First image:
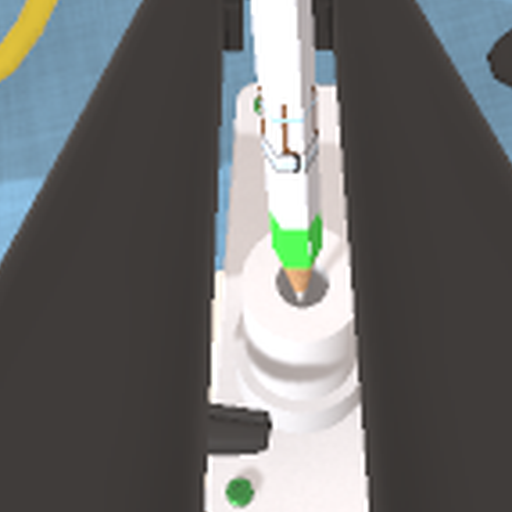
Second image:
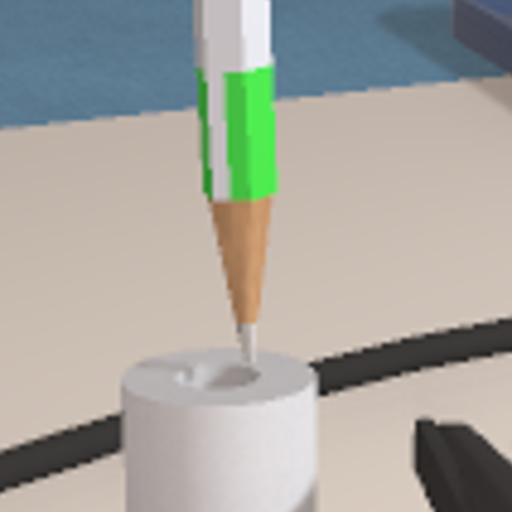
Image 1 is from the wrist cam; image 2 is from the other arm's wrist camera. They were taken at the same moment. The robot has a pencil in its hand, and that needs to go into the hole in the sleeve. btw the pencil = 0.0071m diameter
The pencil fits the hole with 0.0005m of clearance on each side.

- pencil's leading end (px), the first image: (300, 298)
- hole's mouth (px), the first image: (302, 282)
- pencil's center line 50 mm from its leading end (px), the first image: (289, 130)
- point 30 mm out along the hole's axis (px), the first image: (303, 195)
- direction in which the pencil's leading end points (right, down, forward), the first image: [0.03, 0.63, 0.77]
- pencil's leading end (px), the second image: (248, 362)
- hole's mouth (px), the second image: (217, 376)
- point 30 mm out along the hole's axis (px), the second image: (210, 63)
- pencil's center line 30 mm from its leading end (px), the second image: (233, 51)
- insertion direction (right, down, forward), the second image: [0.05, 0.95, 0.30]
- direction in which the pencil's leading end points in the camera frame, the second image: [0.08, 0.94, 0.34]
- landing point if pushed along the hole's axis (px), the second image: (249, 373)
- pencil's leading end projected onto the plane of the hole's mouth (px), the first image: (300, 301)

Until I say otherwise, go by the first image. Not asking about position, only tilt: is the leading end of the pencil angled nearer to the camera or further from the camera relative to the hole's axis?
nearer

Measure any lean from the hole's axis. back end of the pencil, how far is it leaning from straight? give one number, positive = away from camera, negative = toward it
+2°

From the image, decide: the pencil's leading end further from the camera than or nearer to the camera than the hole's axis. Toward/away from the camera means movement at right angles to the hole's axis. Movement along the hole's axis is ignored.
nearer

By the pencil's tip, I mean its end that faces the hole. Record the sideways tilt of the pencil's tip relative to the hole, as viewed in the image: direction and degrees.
Right, 2°

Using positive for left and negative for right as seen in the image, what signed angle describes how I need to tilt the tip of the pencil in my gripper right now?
2°
